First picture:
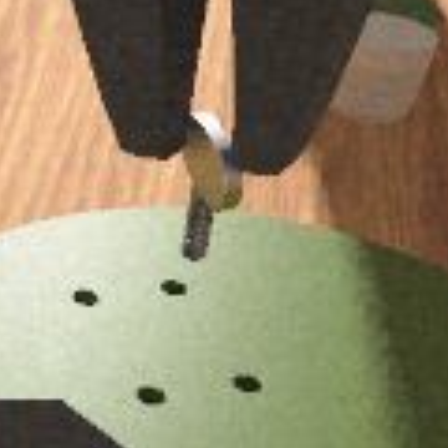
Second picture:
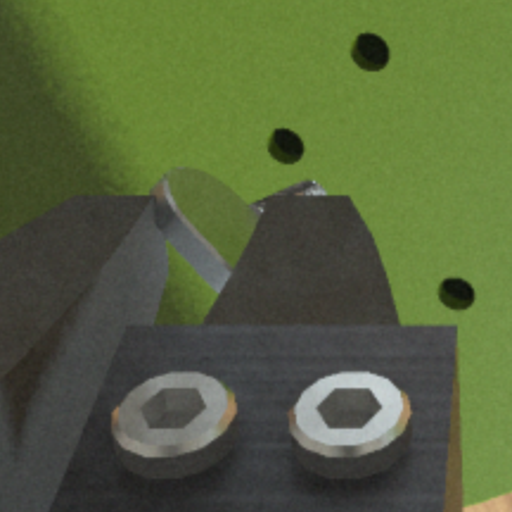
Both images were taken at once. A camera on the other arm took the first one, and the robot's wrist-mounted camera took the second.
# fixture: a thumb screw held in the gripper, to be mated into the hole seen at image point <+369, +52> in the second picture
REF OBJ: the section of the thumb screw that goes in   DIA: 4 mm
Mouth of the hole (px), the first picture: (150, 395)
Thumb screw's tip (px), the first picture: (193, 251)
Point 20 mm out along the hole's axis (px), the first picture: (175, 293)
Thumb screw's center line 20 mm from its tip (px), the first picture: (211, 155)
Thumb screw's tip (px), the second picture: (309, 198)
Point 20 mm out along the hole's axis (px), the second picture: (311, 122)
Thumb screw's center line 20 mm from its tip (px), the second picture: (220, 242)
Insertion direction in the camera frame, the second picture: [0.18, -0.40, 0.90]
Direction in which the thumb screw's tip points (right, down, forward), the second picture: [0.21, -0.13, 0.97]
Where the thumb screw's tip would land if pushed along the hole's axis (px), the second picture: (378, 106)
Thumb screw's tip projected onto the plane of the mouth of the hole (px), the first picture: (163, 373)
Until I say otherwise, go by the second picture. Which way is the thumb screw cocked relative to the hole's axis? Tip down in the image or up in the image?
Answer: Down
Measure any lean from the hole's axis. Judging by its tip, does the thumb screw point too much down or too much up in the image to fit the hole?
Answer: down
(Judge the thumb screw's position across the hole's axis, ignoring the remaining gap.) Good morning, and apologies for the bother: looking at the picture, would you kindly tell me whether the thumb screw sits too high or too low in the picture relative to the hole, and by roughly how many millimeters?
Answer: Too low, by 6.6 mm
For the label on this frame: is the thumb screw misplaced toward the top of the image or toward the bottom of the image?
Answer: Bottom
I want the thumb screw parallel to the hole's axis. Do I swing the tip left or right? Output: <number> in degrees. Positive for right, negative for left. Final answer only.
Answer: -2
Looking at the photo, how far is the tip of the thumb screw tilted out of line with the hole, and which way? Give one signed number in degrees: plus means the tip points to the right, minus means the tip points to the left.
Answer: 2°
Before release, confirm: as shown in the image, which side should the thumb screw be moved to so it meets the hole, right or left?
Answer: Left
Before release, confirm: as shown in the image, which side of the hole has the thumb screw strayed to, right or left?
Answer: Right
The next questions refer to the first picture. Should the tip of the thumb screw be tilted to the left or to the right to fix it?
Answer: The tip should be tilted to the left.
